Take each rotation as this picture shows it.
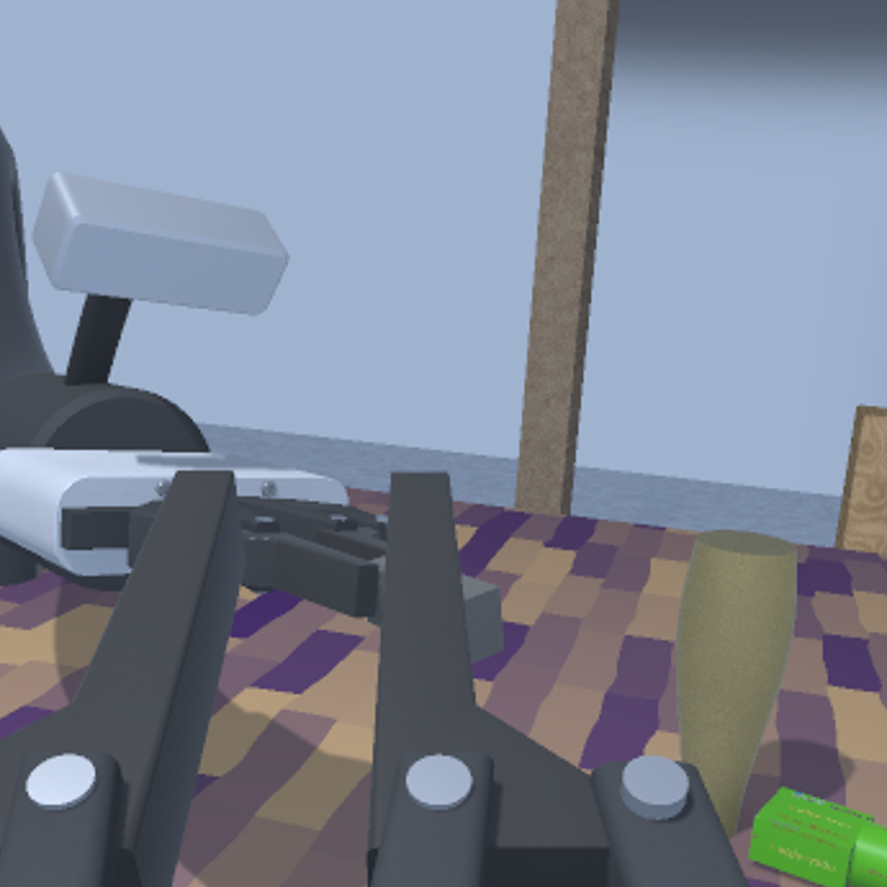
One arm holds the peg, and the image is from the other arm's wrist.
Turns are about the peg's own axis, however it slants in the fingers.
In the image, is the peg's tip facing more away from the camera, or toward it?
Toward
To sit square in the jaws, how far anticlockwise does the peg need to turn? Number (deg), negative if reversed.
-14.0
